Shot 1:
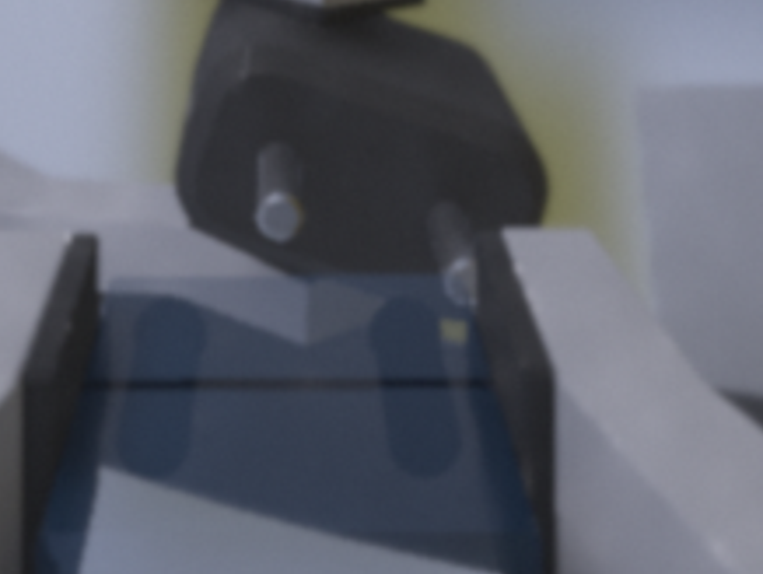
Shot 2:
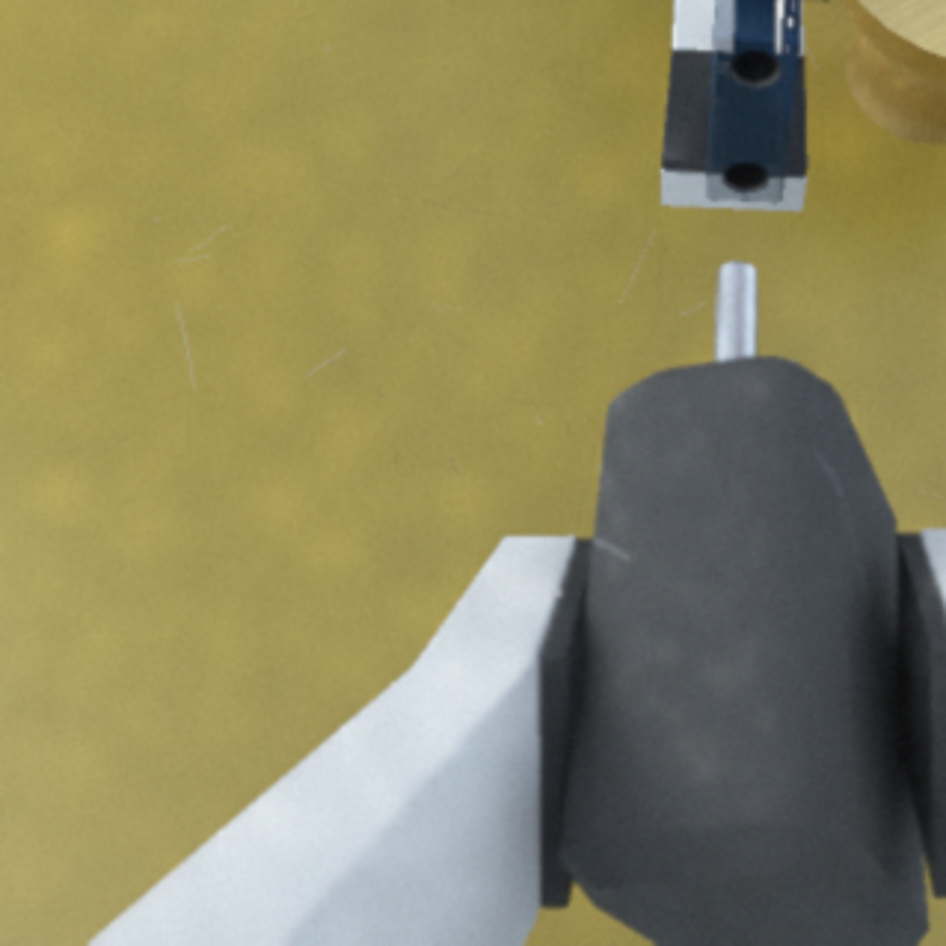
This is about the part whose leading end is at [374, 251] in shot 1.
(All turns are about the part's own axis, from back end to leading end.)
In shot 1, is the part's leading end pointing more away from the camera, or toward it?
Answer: toward
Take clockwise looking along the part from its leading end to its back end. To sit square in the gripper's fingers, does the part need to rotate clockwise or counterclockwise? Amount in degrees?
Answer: counterclockwise, 16°
